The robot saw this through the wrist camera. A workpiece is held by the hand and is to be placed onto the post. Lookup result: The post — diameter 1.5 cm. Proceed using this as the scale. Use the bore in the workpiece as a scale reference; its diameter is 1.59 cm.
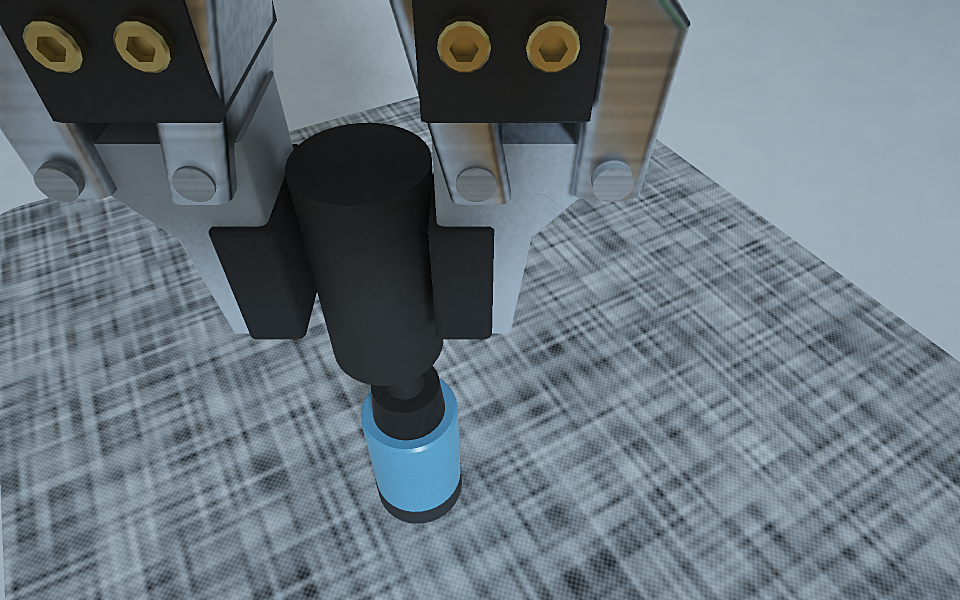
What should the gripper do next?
Move the workpiece 0.18 cm right and 0.26 cm away from the camera. Then push it straight on.
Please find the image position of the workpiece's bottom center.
(389, 342)
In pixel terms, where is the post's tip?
(402, 365)
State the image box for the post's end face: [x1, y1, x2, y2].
[390, 356, 414, 375]
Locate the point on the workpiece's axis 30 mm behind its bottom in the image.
(366, 204)
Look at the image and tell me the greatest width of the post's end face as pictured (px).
24 px
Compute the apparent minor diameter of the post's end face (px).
19 px
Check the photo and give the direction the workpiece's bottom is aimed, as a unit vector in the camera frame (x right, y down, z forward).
[0.00, 0.69, 0.72]
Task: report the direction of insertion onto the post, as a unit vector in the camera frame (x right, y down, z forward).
[0.00, 0.68, 0.73]
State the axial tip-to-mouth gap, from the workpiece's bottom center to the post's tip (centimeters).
1.06 cm
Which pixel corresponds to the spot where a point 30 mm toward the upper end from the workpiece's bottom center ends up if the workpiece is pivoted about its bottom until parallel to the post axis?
(366, 206)
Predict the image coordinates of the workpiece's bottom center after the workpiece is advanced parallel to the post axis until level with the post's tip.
(395, 377)
